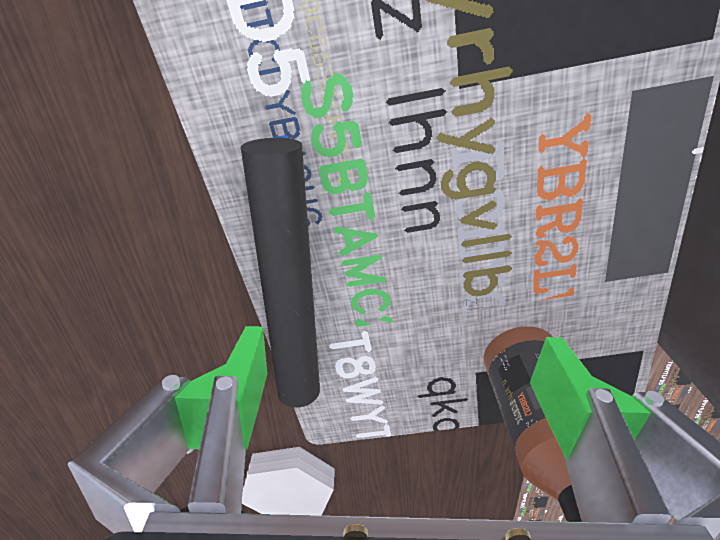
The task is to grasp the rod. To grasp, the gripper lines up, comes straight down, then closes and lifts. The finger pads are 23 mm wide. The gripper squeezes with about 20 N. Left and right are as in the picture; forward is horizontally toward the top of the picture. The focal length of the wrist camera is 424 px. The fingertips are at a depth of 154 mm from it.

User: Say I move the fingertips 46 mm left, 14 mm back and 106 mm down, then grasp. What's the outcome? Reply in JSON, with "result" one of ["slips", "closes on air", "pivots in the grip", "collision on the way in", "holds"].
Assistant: {"result": "holds"}
